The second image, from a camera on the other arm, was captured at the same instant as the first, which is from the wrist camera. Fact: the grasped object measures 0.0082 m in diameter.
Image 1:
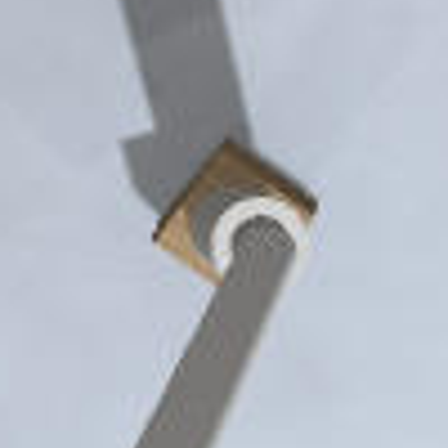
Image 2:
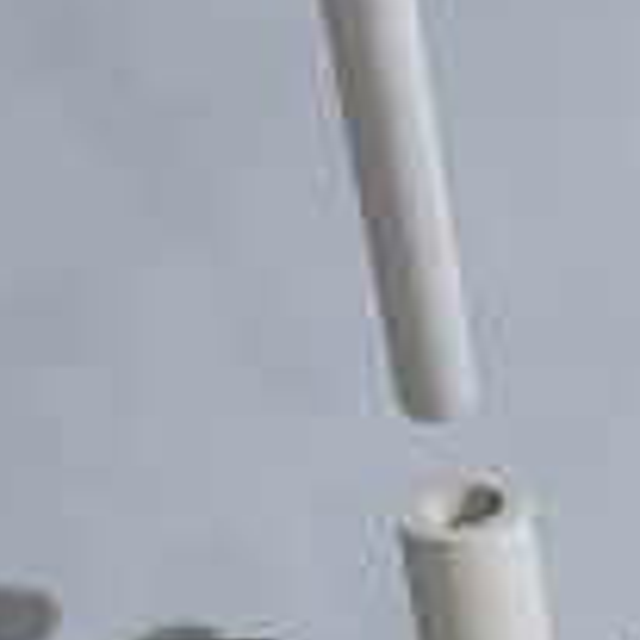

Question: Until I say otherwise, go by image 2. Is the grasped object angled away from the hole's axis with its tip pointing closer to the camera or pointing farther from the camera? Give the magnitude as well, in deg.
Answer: farther, 22.8 degrees
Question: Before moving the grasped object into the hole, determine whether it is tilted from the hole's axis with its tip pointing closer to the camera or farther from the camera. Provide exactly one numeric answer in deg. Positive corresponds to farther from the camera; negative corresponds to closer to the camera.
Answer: +22.8
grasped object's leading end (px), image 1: (268, 253)
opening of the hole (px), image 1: (260, 246)
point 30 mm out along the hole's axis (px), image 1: (291, 265)
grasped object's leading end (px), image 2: (436, 393)
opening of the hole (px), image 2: (462, 506)
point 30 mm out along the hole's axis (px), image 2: (419, 248)
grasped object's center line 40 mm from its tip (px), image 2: (387, 111)
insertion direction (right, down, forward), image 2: [0.16, 0.81, 0.56]
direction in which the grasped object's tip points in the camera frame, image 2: [0.13, 0.53, 0.83]
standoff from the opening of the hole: 13.9 mm
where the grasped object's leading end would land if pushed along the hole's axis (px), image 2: (456, 509)
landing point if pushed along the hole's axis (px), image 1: (255, 244)
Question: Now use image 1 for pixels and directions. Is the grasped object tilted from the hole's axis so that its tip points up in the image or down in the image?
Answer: up
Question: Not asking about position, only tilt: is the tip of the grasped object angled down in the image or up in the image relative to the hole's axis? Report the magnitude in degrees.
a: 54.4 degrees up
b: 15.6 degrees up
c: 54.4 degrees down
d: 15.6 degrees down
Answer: b
